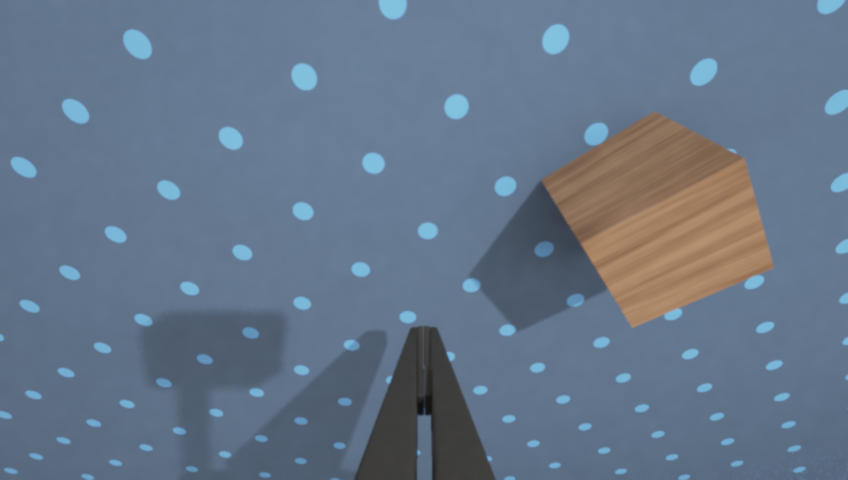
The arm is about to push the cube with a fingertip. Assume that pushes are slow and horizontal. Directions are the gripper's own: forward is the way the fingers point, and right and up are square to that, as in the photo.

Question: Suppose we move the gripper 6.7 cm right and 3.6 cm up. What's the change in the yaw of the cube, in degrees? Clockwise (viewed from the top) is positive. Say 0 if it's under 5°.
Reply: 0
